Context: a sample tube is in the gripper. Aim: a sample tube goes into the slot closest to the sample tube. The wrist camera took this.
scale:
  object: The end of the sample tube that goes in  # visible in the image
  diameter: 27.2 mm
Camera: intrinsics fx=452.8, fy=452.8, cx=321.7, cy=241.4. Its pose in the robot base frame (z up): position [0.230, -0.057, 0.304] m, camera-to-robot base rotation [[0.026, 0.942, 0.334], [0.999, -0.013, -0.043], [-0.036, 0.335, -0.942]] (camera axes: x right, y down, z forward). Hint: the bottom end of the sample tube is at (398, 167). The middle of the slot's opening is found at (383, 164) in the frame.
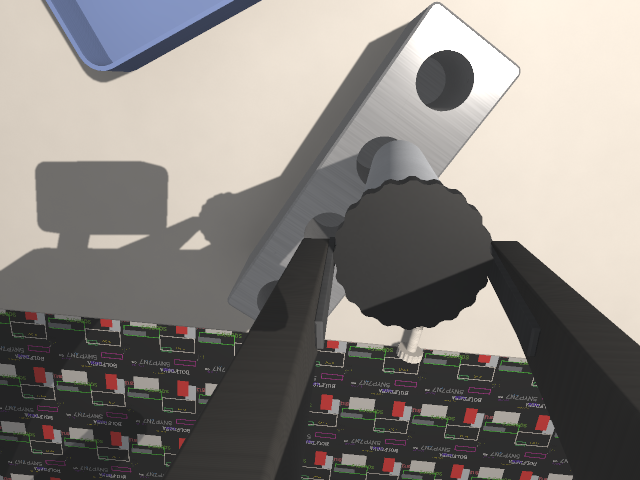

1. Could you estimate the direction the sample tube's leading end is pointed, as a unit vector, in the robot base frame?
[0.04, 0.10, -0.99]

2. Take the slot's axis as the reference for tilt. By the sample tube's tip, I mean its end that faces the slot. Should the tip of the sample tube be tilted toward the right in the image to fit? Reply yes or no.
no

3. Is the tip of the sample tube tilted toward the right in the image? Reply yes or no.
yes

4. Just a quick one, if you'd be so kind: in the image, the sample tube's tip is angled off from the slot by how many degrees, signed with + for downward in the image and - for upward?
+2.1°

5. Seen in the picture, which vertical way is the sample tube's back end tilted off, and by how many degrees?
Up, 2.1°

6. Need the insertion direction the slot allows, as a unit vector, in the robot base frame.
[0.00, 0.00, -1.00]

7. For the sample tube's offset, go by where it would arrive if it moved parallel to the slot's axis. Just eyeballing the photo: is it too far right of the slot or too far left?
It's too far right.

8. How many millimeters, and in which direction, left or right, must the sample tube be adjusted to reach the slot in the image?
7 mm, left

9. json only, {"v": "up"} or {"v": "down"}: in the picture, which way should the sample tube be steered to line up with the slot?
{"v": "up"}

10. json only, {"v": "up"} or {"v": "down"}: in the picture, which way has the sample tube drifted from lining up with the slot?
{"v": "down"}
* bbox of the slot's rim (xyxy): [356, 136, 410, 190]
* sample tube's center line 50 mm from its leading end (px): (400, 184)
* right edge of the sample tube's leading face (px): (423, 167)
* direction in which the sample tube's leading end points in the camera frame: [0.14, -0.30, 0.94]
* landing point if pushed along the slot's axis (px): (397, 165)
